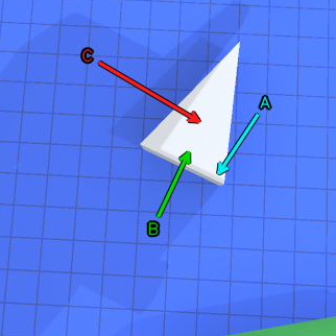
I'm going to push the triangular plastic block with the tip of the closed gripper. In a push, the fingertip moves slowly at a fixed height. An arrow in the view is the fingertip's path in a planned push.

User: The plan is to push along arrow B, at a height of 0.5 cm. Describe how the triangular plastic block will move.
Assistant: It slides along with almost no turn.
